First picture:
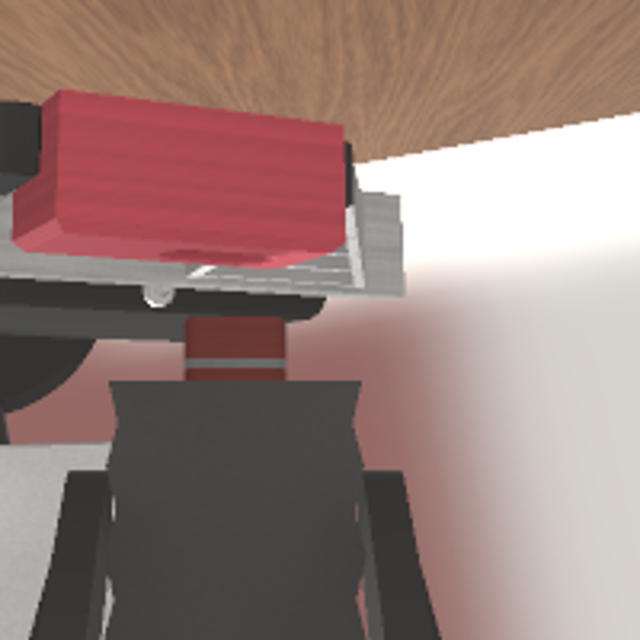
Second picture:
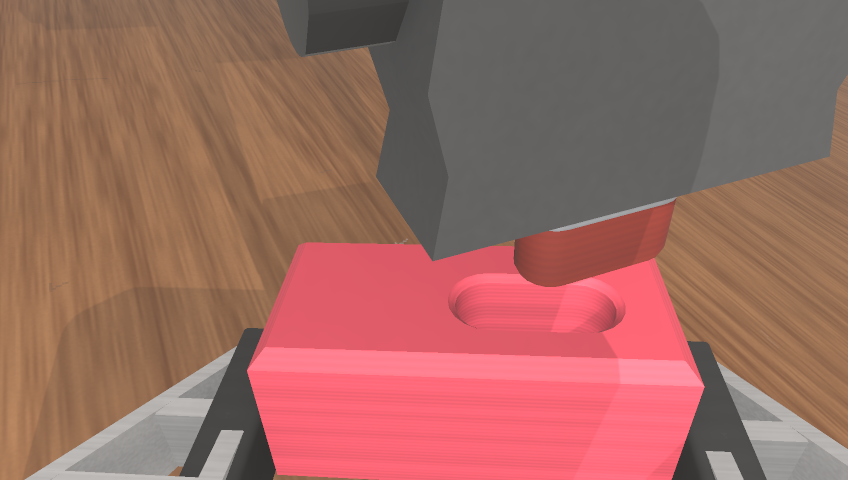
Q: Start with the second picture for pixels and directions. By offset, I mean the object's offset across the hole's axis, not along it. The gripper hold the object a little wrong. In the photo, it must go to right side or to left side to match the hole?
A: Left side
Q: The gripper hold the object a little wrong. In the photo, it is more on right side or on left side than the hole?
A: Right side
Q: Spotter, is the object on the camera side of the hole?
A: Yes
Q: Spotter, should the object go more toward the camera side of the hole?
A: No
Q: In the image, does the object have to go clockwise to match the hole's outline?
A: Yes.
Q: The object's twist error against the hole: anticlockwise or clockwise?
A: The twist error is anticlockwise.
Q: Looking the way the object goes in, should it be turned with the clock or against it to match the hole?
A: With it
